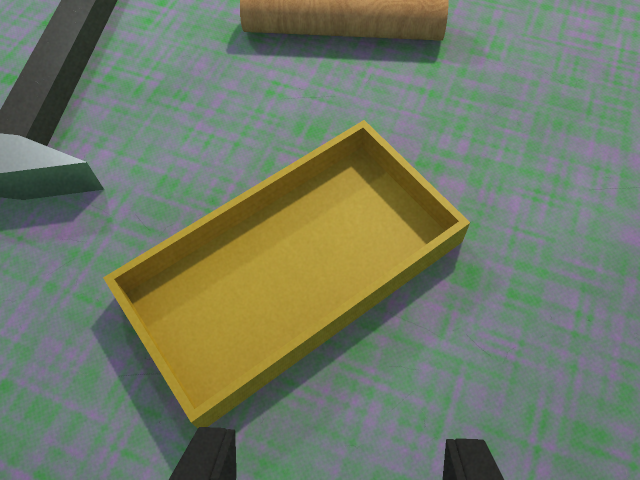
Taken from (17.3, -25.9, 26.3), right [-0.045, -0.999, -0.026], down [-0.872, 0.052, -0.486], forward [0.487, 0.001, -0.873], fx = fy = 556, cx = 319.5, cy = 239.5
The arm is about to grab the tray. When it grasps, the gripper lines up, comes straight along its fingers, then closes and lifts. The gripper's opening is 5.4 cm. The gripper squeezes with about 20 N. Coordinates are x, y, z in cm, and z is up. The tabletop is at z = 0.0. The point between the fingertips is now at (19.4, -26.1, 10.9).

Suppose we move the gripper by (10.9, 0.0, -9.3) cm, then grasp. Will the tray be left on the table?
Yes.

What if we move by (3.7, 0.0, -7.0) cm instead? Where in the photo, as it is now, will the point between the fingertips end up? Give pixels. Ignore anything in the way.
(332, 385)
